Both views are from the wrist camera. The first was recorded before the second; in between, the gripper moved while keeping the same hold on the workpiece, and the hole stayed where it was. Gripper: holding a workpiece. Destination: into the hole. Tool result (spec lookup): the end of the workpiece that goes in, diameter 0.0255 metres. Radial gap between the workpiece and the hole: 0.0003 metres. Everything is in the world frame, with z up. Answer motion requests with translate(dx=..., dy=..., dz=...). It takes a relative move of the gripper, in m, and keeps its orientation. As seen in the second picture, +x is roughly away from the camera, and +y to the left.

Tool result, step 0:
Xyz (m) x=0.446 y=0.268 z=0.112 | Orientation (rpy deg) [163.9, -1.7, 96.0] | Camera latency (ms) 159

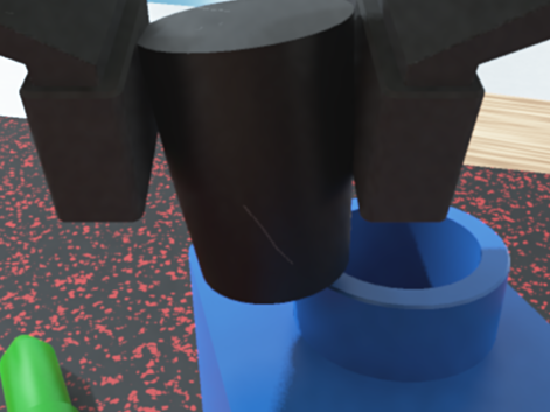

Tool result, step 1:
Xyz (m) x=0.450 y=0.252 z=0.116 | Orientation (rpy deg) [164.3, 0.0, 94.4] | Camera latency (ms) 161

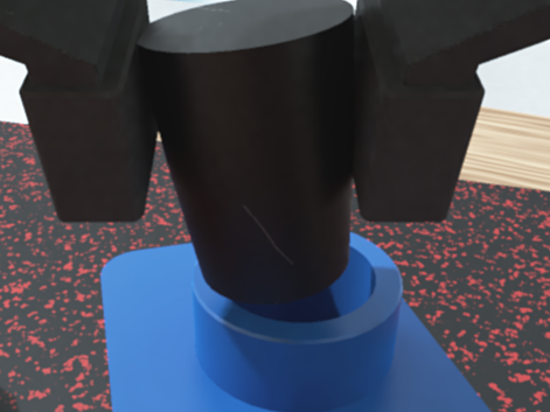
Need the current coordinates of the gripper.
x=0.450 y=0.252 z=0.116

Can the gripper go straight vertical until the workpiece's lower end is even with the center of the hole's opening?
translate(dx=0.000, dy=0.000, dz=-0.007)
